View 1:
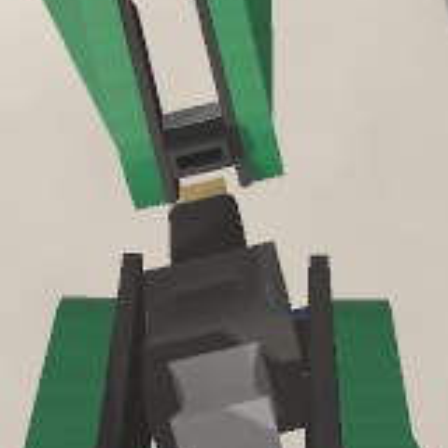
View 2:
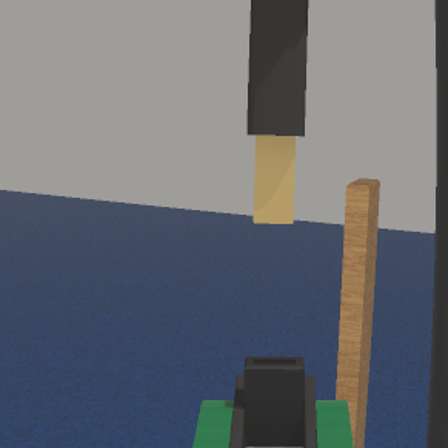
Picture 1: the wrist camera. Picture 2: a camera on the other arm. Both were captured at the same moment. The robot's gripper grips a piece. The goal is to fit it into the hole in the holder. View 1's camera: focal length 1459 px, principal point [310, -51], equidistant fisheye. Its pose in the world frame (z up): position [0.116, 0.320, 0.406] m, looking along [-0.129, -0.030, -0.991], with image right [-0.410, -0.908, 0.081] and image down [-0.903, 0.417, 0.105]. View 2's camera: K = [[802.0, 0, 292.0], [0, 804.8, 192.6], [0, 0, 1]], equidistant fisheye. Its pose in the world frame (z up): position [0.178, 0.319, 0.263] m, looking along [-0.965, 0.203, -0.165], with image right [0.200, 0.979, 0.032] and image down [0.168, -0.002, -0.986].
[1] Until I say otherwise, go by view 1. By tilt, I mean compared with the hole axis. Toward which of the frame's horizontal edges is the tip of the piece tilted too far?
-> Toward the top edge
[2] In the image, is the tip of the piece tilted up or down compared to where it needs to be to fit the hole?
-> up
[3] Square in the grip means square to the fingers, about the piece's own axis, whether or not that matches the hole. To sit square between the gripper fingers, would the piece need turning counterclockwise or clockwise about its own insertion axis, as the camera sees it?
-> Clockwise
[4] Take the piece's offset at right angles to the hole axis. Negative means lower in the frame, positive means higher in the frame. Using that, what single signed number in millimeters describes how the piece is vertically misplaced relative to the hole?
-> +1.7 mm
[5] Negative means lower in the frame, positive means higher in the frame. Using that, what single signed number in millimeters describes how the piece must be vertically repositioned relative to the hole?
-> -1.7 mm
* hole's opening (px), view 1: [199, 158]
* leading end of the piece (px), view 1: [202, 185]
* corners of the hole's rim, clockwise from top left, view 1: [175, 157], [220, 146], [224, 159], [178, 170]
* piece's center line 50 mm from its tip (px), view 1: [224, 390]
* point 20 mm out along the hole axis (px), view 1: [206, 198]
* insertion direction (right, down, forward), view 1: [-0.11, -0.09, 0.99]
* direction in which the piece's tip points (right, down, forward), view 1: [-0.11, -0.20, 0.97]
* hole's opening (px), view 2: [274, 361]
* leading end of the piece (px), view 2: [273, 223]
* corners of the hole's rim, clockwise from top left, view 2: [253, 358], [295, 359], [295, 363], [252, 363]
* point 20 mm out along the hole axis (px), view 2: [273, 224]
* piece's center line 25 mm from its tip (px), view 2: [278, 37]
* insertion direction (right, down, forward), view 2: [0.00, 0.99, 0.17]
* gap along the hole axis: 20.6 mm
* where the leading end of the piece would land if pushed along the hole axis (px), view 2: [274, 365]
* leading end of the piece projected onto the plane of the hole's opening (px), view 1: [196, 146]
